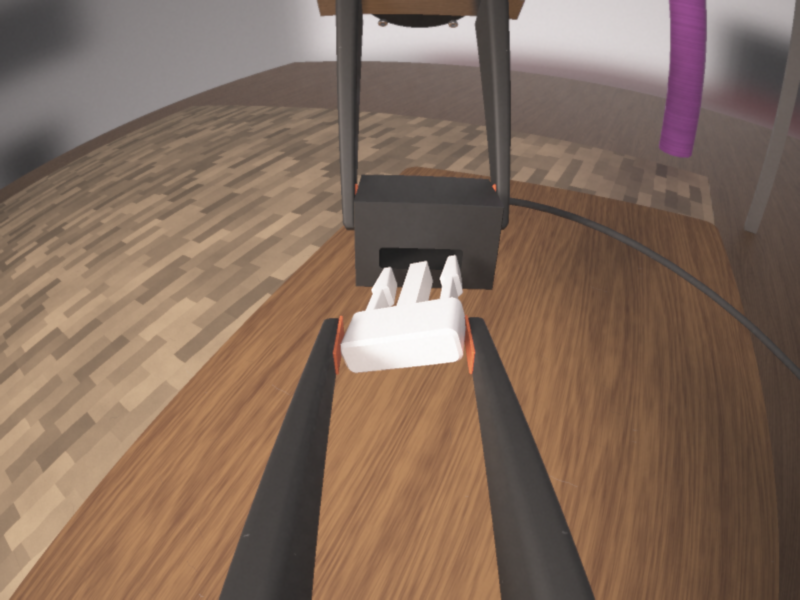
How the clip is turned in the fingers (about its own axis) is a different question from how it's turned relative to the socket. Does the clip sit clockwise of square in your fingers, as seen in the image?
No

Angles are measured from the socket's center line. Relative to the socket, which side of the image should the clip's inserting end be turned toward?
Left

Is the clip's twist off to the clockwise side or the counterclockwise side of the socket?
counterclockwise

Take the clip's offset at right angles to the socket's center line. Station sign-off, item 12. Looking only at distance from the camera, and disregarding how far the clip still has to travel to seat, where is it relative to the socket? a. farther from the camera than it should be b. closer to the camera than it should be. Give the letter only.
a

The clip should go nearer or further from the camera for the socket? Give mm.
Nearer, 2 mm.
